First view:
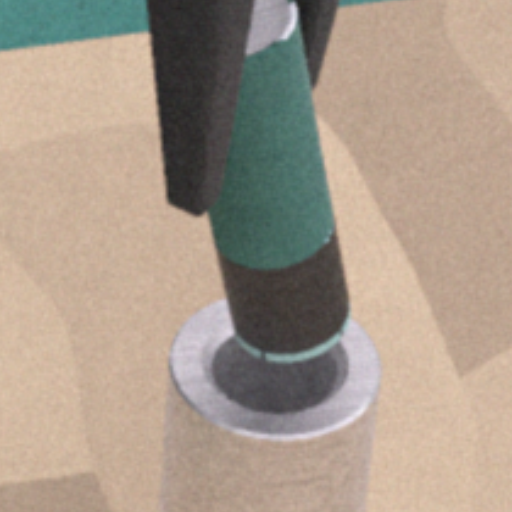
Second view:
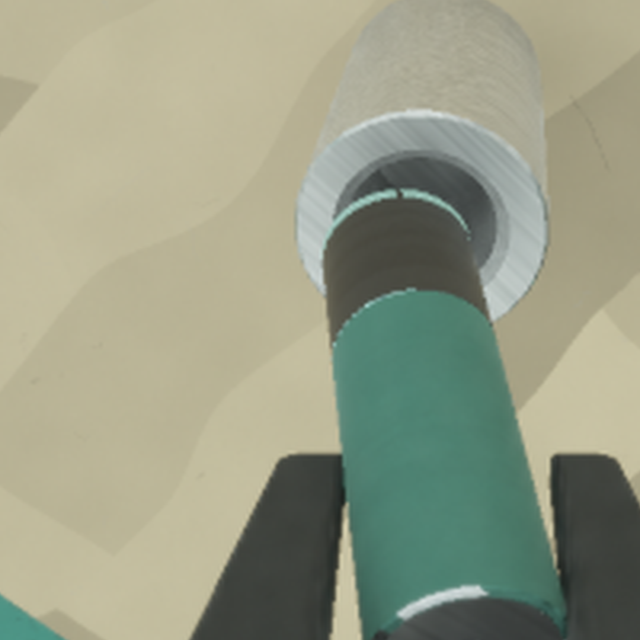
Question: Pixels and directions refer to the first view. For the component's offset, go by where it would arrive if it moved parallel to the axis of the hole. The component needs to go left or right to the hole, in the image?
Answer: Left
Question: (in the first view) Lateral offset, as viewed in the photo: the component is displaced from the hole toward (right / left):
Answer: Right
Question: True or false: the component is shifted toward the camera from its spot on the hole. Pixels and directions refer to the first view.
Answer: False
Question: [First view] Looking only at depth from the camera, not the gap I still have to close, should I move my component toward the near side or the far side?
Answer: Toward the near side.
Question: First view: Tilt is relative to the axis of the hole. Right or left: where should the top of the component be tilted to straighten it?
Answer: right
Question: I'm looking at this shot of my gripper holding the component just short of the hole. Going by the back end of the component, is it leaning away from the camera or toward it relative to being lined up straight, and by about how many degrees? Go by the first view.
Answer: Toward the camera, 6°
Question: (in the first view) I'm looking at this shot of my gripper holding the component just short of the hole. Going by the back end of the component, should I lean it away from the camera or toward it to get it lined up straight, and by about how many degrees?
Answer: Away from the camera, 6°
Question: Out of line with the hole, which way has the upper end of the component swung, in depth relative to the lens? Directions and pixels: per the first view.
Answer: Toward the lens
